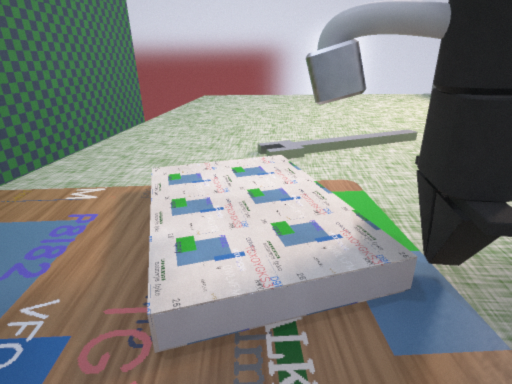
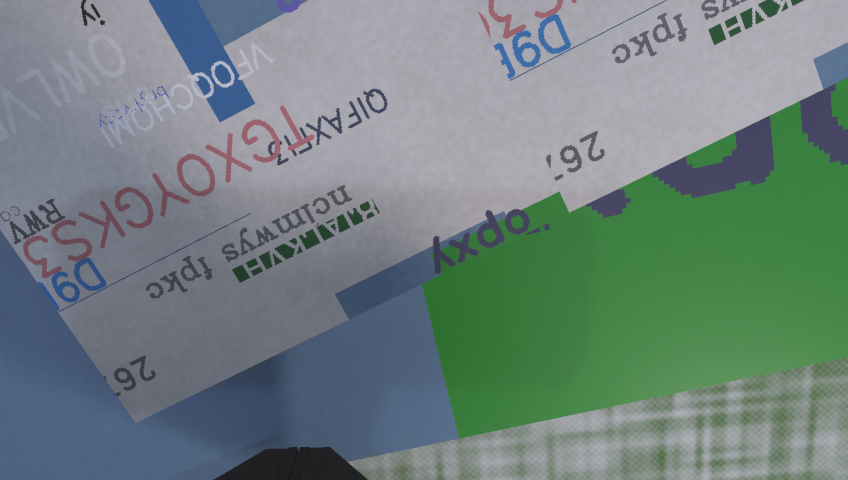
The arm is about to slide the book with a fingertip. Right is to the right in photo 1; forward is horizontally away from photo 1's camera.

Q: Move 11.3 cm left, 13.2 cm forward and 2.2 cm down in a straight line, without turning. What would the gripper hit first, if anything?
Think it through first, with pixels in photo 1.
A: Path of the gripper's tip: (440, 260) to (248, 202)
Height above the table: 0.9 cm to -1.3 cm
After 2.7 cm, a finger hits the book at (389, 235).
Answer: The book
